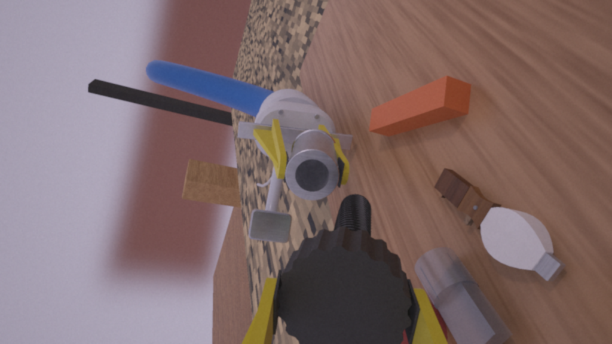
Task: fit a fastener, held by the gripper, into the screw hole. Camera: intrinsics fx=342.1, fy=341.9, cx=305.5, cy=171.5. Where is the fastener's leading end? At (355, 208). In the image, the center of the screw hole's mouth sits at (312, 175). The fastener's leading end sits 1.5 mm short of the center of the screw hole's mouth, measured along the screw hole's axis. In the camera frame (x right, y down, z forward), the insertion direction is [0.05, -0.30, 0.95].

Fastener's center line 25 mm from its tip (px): (353, 223)
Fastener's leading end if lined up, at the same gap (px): (312, 176)
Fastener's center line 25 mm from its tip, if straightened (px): (359, 225)
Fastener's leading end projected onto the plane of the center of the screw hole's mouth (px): (355, 207)
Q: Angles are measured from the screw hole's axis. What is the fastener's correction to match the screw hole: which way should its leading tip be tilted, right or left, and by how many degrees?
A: Left, 8 degrees
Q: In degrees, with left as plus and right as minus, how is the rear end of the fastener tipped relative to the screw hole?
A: +8°
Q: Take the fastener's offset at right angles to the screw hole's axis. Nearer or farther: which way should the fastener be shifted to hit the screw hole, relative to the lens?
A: Nearer
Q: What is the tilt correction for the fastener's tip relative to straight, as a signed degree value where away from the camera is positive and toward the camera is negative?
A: -3°
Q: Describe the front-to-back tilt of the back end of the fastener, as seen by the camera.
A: Leaning toward the camera
